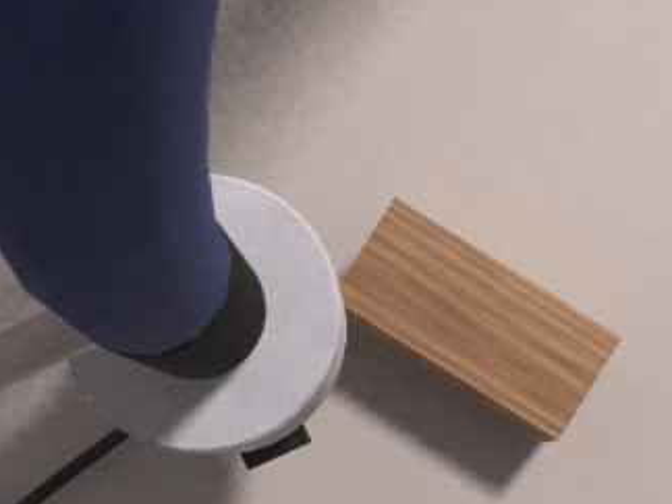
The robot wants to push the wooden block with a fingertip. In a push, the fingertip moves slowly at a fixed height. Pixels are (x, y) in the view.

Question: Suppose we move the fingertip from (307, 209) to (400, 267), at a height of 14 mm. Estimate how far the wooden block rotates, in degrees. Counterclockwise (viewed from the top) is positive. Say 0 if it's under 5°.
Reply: 0
